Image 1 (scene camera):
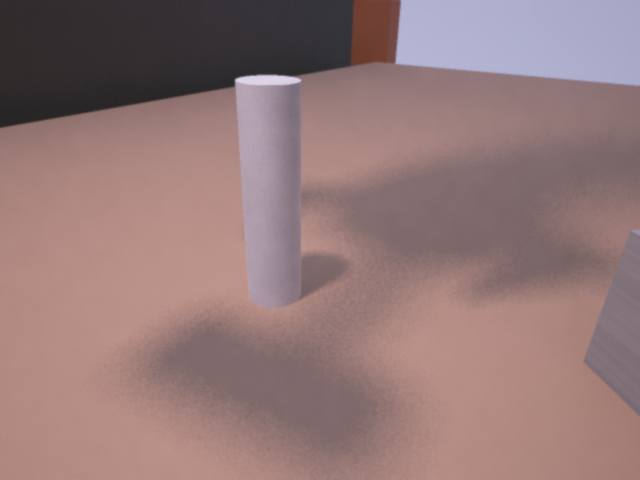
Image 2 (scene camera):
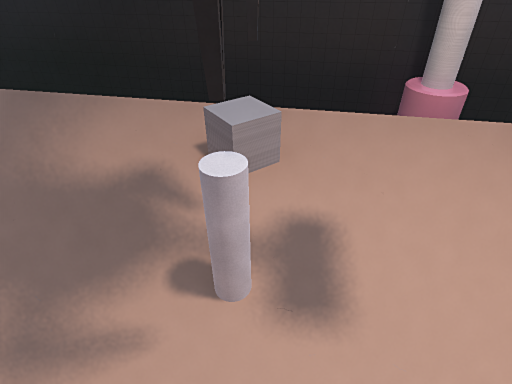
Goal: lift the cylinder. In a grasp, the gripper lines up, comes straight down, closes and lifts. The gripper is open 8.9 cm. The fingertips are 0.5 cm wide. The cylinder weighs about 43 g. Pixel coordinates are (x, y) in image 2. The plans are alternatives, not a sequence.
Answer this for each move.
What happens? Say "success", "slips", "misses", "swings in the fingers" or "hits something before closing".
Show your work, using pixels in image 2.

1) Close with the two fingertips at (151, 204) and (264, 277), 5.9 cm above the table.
Way in: clear.
Between the pads: nothing. They close 0.3 cm to the side of it.
Answer: misses

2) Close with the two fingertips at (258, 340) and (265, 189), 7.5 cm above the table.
Way in: clear.
Between the pads: nothing. They close 0.6 cm to the side of it.
Answer: misses

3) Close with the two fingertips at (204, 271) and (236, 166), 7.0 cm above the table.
Way in: clear.
The fingers overlap it by 2.8 cm from their tips.
Width at the pads: 2.5 cm
Once gripped, the pads press on it head-on.
Weight: about 43 g
Center of mass: (228, 233), 0.1 cm horizontally from the middle of where it's gripped
The pads can hold that.
Answer: success

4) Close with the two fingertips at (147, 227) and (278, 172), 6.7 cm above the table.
Way in: clear.
The fingers overlap it by 3.0 cm from their tips.
They meet a corner or a slope.
That's too steep for friction to hold.
Answer: slips
